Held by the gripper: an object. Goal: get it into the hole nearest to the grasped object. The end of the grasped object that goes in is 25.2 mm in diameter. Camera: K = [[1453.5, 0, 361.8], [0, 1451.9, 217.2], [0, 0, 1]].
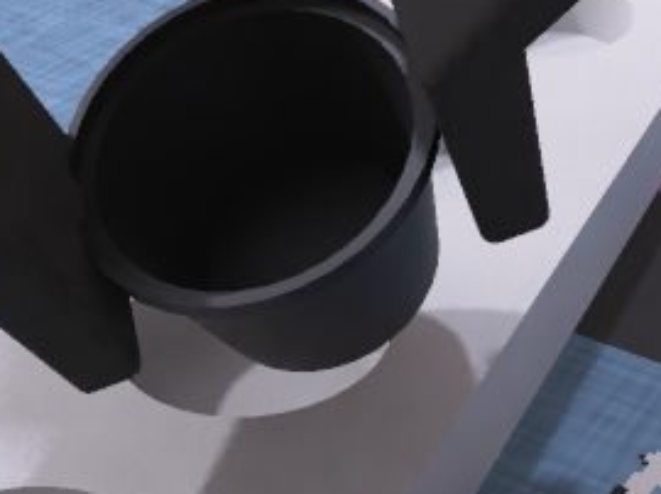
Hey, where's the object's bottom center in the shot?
(319, 260)
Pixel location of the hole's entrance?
(253, 327)
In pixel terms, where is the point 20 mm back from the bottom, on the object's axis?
(256, 153)
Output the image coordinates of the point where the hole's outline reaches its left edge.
(113, 339)
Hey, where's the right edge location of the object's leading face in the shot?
(438, 232)
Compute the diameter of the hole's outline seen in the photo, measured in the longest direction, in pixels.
280 px
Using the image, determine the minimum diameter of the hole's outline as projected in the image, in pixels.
164 px
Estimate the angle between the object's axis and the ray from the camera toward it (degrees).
34°
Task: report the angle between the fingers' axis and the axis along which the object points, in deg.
0°
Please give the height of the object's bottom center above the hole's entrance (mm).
9.9 mm
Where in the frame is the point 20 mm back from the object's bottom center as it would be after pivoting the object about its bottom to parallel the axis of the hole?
(307, 85)
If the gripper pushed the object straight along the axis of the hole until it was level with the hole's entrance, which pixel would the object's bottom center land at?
(324, 338)
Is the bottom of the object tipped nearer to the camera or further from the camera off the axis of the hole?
further
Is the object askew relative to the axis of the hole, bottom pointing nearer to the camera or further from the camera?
further
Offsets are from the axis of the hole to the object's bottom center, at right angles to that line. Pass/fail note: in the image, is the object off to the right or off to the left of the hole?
Off to the right
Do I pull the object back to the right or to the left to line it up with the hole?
left
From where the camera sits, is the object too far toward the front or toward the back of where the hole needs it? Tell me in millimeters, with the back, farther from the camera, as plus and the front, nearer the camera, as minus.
-3.1 mm
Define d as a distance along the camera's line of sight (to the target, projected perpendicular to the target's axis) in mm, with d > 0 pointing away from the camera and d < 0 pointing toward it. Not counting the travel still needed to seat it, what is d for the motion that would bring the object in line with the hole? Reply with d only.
3.1
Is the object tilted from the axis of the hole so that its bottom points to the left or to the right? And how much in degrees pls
right, 15°
